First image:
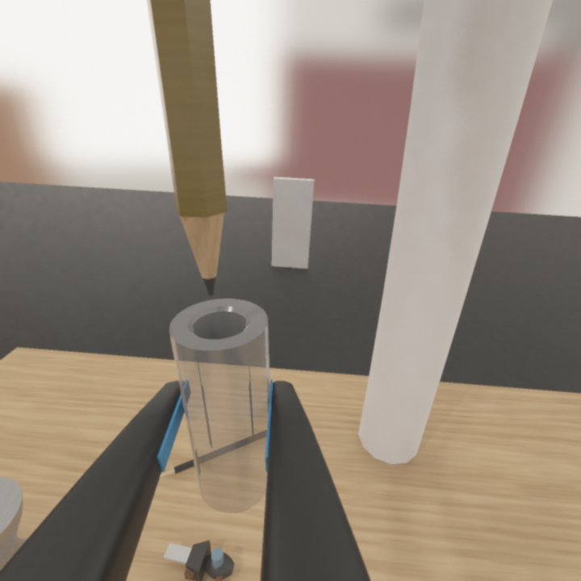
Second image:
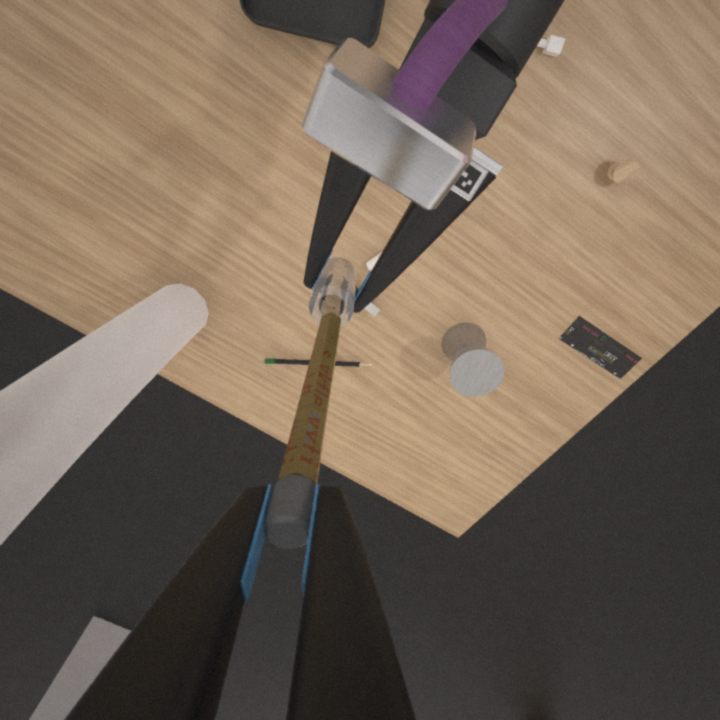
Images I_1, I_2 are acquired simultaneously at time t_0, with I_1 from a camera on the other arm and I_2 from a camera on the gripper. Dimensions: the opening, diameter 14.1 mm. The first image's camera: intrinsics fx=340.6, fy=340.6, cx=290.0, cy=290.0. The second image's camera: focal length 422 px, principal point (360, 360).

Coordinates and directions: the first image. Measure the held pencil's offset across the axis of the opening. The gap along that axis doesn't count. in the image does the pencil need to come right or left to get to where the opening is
right
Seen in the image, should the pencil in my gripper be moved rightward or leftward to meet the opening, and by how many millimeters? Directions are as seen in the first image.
Rightward, 1.4 mm
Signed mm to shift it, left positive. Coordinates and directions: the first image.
-1.4 mm
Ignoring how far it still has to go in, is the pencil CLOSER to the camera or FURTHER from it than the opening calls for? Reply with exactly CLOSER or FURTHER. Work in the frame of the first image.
CLOSER
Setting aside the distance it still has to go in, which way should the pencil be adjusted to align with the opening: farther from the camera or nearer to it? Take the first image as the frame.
Farther
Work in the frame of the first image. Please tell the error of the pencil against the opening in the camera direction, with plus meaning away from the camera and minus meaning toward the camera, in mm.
-4.1 mm
